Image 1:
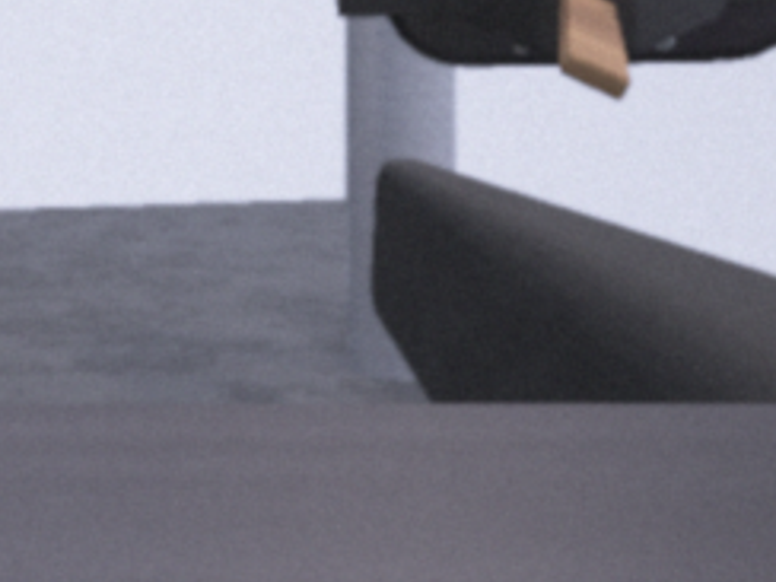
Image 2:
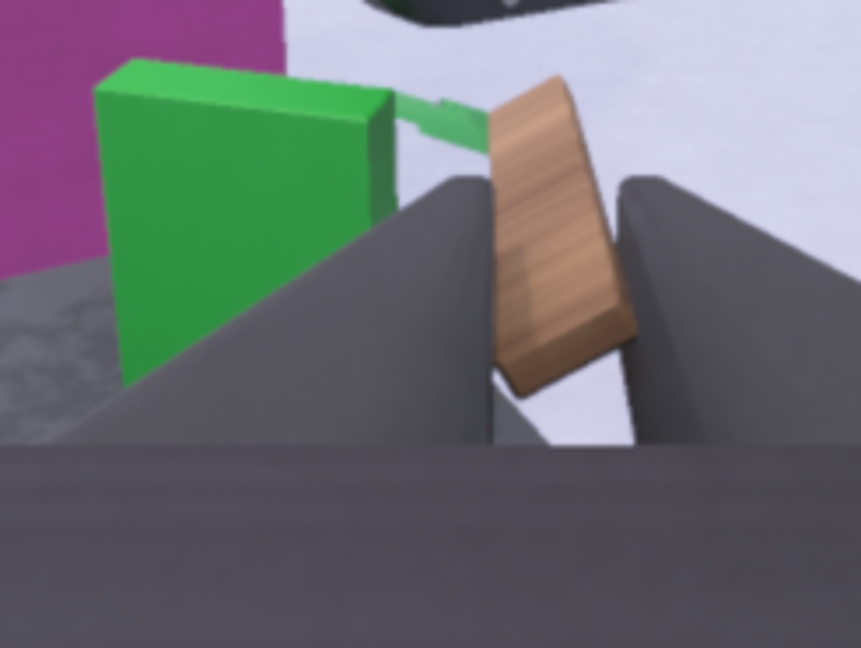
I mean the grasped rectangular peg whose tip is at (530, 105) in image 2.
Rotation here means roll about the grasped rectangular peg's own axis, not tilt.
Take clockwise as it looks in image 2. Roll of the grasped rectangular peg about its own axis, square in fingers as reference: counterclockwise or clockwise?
counterclockwise
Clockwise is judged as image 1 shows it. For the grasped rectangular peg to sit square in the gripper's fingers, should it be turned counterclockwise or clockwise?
counterclockwise
